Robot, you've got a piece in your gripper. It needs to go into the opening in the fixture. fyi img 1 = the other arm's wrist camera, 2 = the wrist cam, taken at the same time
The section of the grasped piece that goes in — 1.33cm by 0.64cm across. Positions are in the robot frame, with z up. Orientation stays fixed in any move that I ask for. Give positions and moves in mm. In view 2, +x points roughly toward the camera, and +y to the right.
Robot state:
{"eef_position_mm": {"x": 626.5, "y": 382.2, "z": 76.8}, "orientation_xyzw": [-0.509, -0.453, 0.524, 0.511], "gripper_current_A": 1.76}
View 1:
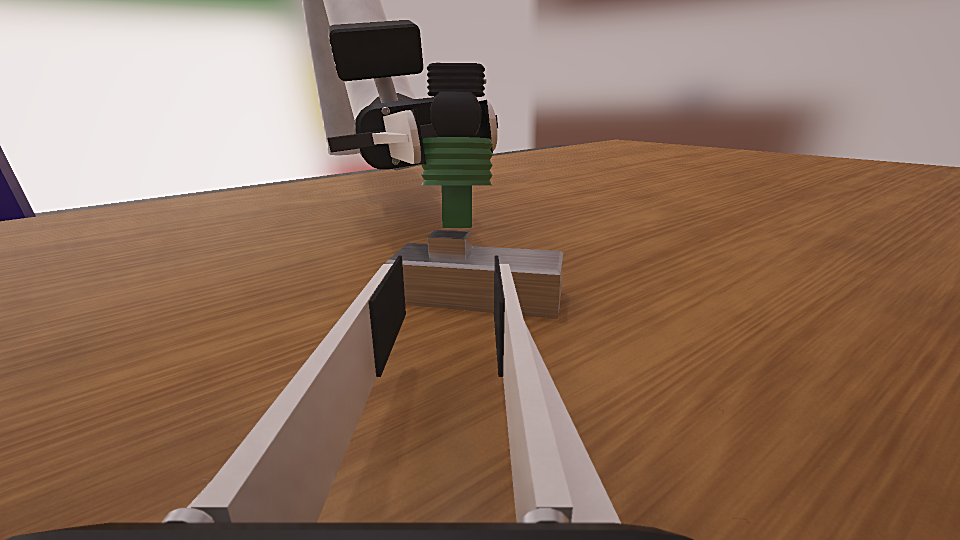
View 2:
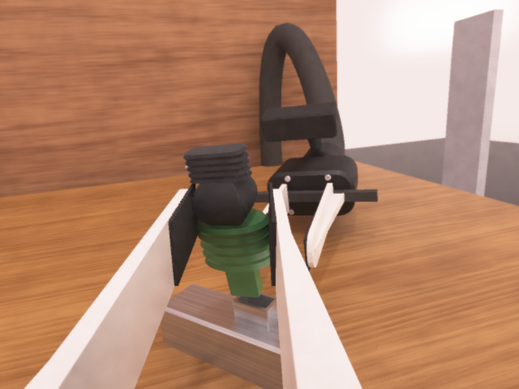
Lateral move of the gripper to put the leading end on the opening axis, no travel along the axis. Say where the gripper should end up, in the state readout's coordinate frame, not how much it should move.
{"x": 627.6, "y": 385.9, "z": 76.8}
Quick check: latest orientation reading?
[-0.509, -0.453, 0.524, 0.511]
